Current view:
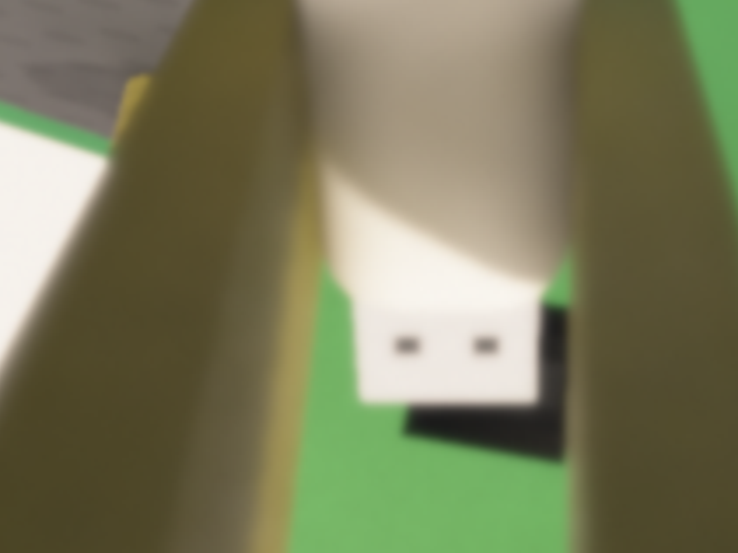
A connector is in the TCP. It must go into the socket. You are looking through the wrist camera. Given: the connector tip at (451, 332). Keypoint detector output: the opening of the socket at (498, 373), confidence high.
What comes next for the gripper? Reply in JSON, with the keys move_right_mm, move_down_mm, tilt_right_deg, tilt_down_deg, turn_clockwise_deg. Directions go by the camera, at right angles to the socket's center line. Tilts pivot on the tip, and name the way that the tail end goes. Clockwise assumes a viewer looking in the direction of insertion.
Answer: {"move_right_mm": 0.2, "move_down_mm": 0.1, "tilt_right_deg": -8, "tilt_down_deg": 18, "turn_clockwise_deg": 12}
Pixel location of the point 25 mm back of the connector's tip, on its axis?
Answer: (444, 45)
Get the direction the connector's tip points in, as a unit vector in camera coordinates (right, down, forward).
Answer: [-0.07, 0.64, 0.77]
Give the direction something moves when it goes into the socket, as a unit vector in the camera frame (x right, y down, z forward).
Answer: [0.07, 0.36, 0.93]
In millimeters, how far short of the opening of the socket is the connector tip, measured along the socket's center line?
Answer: Unclear from nearly end-on: probably 0 to 17 mm. A look from the side would settle it.
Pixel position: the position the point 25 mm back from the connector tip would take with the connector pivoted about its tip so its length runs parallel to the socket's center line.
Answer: (341, 230)
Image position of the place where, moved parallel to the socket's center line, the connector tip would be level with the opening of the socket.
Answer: (494, 372)
